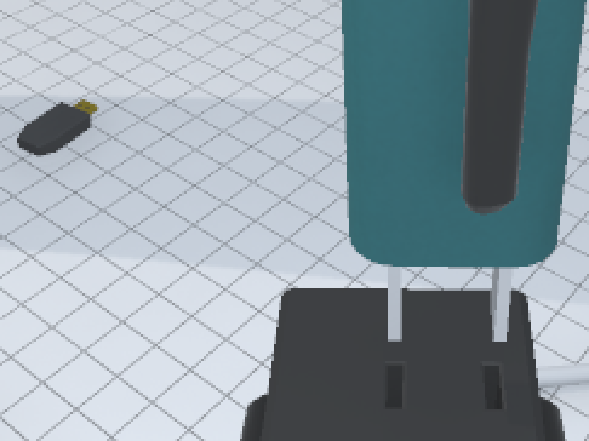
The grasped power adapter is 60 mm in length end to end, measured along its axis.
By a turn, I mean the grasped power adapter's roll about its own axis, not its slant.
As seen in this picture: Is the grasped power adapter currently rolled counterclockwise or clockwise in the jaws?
Clockwise
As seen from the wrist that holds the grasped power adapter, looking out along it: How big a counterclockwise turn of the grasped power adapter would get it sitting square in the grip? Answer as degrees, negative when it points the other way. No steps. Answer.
16.6
